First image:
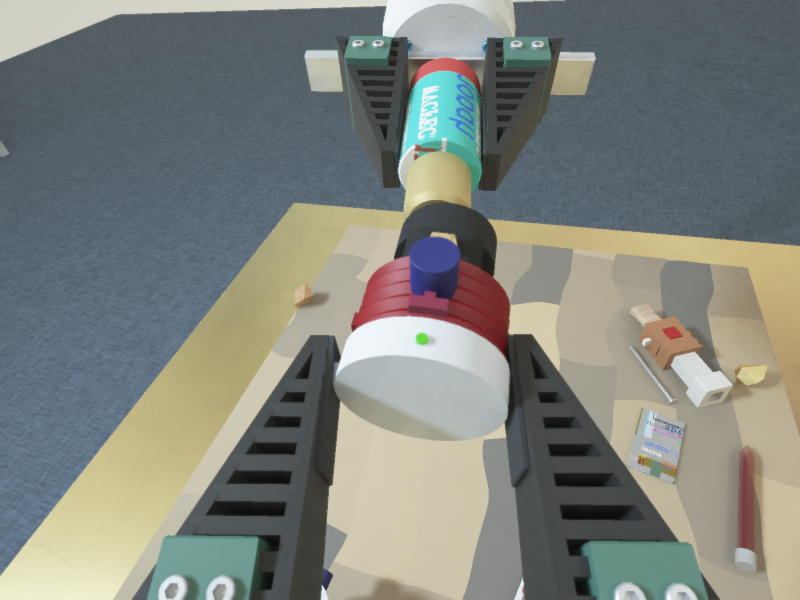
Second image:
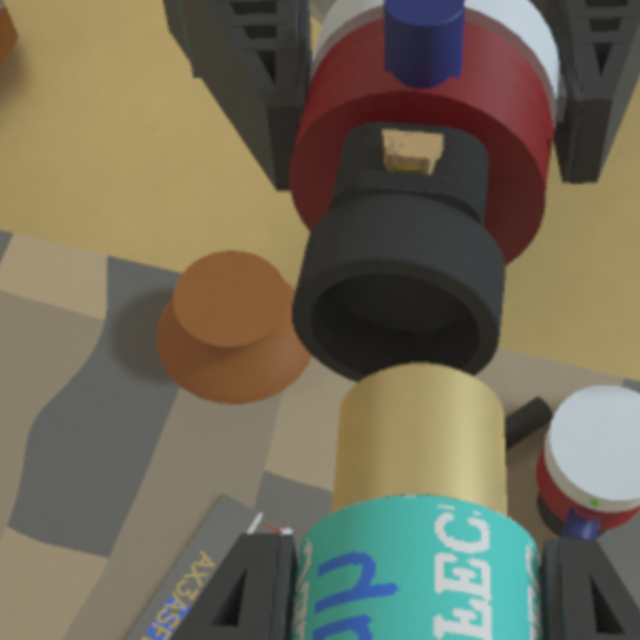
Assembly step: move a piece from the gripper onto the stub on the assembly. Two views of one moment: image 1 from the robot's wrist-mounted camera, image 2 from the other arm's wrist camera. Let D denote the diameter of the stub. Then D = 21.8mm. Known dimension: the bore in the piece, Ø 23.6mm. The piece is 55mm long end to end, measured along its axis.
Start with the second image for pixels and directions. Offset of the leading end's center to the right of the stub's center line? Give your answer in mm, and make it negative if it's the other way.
-4.0
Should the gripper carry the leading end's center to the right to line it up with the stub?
Yes
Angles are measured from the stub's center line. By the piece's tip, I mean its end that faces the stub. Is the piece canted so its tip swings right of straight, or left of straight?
Left
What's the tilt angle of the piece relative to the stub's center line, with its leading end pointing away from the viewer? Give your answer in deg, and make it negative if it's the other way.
2.8
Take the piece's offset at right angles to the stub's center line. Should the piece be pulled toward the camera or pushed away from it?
pushed
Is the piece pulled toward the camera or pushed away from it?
pulled
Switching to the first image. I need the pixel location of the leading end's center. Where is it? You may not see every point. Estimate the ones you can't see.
(448, 239)
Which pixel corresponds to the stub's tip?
(436, 220)
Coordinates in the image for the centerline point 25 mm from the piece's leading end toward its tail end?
(436, 304)
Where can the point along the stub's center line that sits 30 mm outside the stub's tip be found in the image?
(431, 295)
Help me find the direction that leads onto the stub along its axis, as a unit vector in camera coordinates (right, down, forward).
[0.09, -0.81, 0.58]
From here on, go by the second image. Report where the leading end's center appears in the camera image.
(394, 331)
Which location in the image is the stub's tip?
(421, 406)
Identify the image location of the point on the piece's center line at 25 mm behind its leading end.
(415, 202)
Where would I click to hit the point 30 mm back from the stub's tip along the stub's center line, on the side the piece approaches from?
(424, 247)
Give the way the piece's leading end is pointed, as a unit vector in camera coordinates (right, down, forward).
[-0.11, 0.84, -0.53]
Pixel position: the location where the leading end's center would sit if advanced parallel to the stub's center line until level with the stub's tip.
(392, 393)
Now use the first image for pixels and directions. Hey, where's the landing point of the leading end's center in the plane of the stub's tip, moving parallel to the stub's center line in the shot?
(449, 215)
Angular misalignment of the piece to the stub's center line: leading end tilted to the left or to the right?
Right
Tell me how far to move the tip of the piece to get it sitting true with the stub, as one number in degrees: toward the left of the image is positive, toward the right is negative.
5.6°
